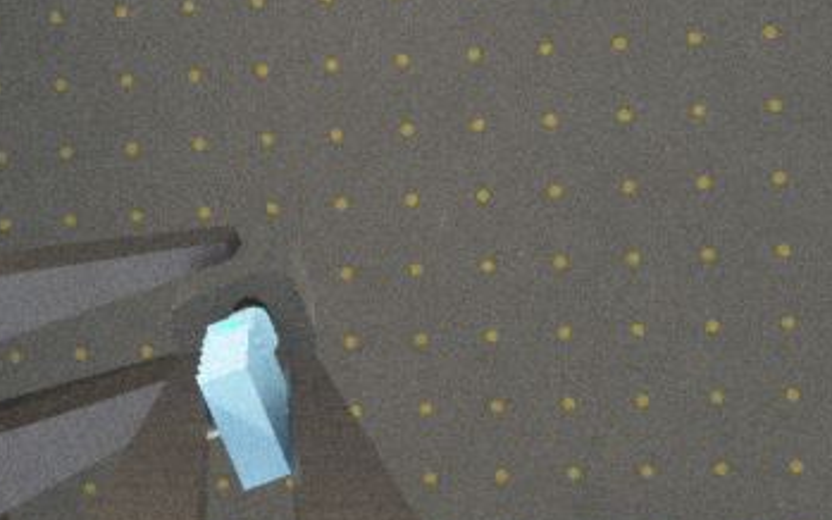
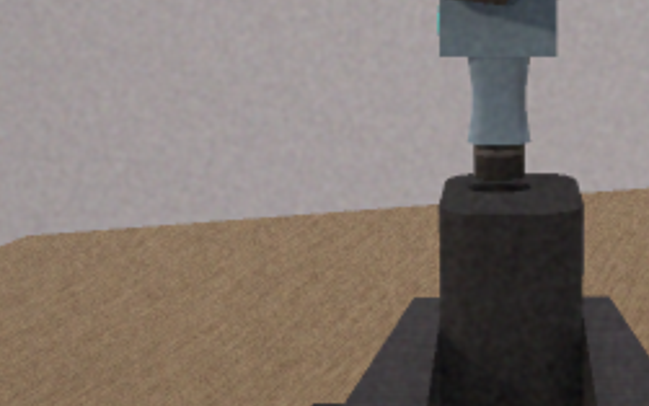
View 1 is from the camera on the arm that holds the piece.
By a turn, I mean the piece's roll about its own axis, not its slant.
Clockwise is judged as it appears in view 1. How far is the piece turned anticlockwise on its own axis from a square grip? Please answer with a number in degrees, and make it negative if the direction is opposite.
21
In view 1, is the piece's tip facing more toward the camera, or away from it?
away
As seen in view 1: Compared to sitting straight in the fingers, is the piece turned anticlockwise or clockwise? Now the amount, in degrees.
anticlockwise, 21°
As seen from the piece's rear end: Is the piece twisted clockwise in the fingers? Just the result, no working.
no
